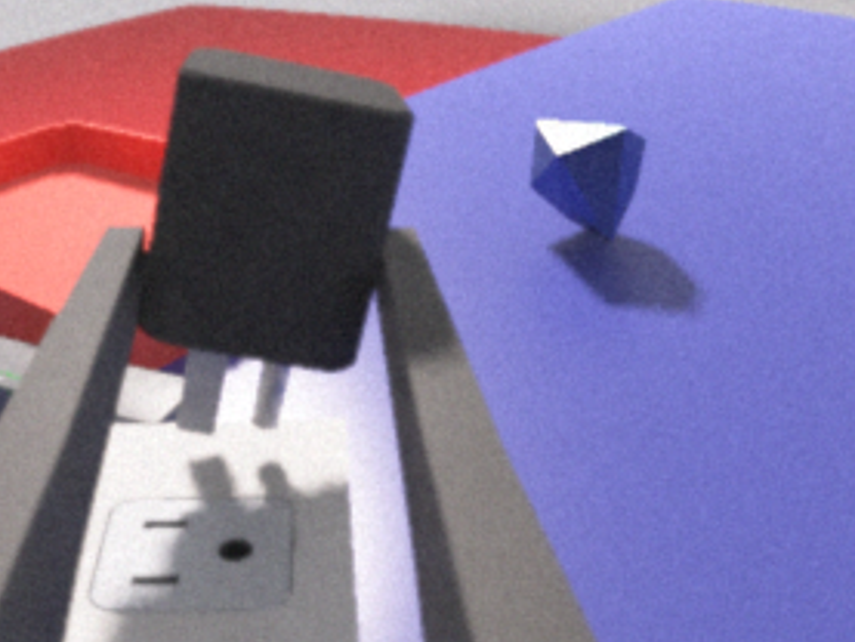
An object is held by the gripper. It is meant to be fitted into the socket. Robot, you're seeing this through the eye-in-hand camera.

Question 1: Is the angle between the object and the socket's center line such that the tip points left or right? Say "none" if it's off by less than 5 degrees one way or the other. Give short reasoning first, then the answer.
Tip at (228, 419)
50 mm back along its center line: (288, 121)
If it were straight, that would be at (202, 121)
The difference has a component of 86.9 px right
At about 6.88 px/mm, that's 86.9 / 6.88 = 12.6 mm
Its top leans asin(12.6 / 50) = 15° that way, so its tip points left
=> left

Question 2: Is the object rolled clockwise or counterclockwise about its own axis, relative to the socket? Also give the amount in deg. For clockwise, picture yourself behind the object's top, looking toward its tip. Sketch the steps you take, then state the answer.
Across its tip, its midline runs from (179, 410) to (277, 427)
Matched to the socket, that would run from (179, 410) to (277, 428)
So it's rolled about 1° counterclockwise
=> 1 degree counterclockwise

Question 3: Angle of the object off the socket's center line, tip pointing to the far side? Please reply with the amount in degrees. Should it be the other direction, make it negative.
-2

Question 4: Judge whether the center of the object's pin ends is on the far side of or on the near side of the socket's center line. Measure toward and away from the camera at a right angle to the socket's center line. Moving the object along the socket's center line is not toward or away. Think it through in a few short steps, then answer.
Tip at (228, 419), socket at (194, 550)
Gap along the axis ≈ 5.9 mm
Pushed straight in, it lands at (231, 449)
Its miss has a component of 96.8 px to the far side
Scale that way ≈ 3.78 px/mm
Offset = 96.8 / 3.78 = 25.6 mm
=> far side

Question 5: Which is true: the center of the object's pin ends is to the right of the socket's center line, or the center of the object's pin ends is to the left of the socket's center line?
right
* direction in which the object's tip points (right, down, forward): [-0.20, 0.93, 0.32]
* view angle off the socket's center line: 51 degrees
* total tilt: 15 degrees
